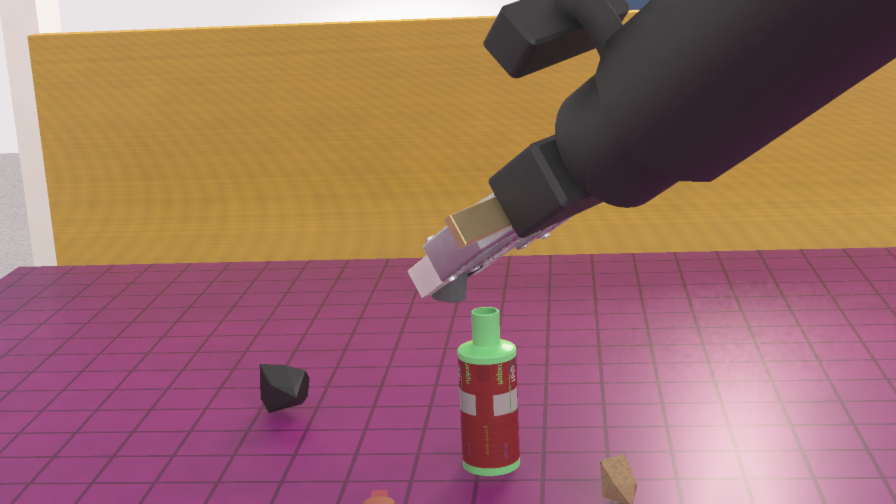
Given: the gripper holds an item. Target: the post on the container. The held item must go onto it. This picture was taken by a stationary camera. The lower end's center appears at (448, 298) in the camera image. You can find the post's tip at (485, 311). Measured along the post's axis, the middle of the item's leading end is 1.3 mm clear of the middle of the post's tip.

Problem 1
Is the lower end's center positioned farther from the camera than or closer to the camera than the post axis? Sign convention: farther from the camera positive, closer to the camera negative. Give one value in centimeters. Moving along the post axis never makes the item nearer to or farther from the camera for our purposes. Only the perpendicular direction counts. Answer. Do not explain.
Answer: 2.02
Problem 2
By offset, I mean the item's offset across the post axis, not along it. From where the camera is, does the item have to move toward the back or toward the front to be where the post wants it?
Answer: front
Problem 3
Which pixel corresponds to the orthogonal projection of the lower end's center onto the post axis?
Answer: (485, 308)
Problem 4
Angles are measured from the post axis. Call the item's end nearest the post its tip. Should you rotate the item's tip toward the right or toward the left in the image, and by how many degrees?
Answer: Toward the right, 6°
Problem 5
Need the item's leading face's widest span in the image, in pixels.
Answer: 35
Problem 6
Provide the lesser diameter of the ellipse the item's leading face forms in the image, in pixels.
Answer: 7
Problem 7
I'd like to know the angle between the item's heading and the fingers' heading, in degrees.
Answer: 58
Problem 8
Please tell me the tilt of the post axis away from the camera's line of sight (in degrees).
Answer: 72
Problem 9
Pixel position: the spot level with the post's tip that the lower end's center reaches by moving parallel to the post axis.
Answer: (449, 300)
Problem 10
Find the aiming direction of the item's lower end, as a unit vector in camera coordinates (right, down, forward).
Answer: [-0.05, 0.98, 0.18]
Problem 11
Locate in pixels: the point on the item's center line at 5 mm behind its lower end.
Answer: (449, 288)
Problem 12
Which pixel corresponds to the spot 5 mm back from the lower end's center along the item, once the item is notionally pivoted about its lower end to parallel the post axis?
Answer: (448, 288)
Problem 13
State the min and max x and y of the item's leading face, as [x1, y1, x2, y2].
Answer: [431, 294, 466, 302]
